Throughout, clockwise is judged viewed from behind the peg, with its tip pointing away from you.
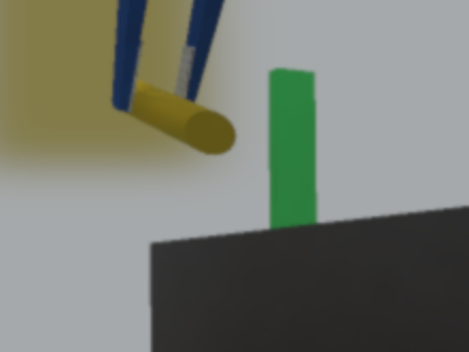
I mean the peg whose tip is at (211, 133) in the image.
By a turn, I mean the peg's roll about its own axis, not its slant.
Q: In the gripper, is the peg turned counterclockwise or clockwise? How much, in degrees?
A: counterclockwise, 16 deg
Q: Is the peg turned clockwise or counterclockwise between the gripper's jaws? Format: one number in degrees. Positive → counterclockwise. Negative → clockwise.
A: 16
